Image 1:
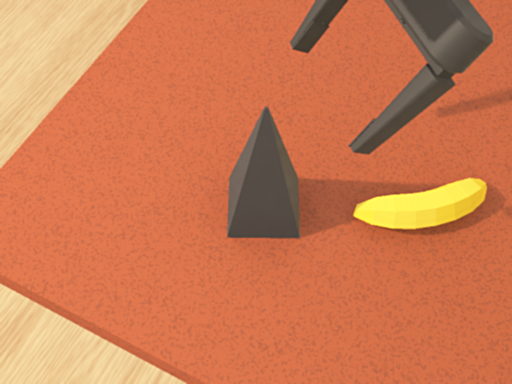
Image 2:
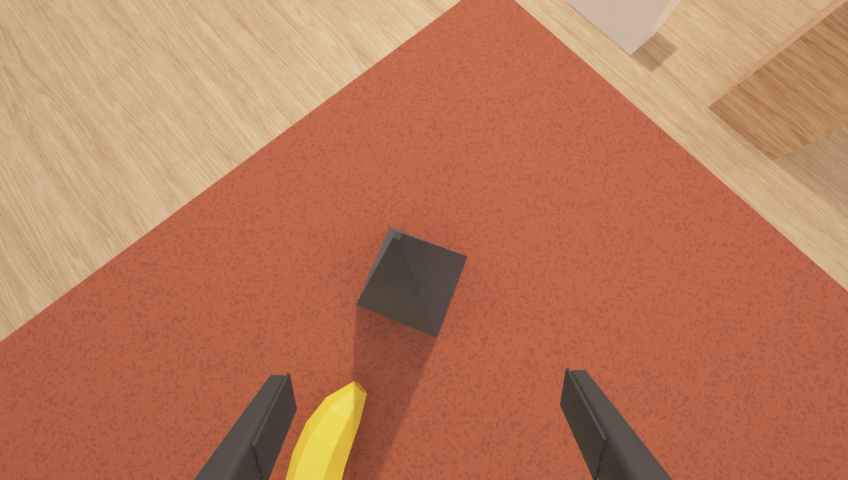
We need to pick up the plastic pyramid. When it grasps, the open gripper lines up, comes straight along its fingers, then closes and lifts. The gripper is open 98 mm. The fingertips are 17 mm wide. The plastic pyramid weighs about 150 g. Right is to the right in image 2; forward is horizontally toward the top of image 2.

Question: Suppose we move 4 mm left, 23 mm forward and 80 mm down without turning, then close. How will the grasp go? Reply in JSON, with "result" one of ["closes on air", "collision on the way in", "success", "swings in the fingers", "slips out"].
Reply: {"result": "slips out"}

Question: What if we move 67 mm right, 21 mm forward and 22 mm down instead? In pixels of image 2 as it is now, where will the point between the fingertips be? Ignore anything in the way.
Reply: (582, 329)

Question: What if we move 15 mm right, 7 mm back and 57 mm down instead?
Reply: (456, 384)

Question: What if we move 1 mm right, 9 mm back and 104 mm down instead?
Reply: (428, 374)

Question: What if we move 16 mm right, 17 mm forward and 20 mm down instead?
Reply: (465, 338)

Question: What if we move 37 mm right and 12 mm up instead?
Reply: (539, 395)
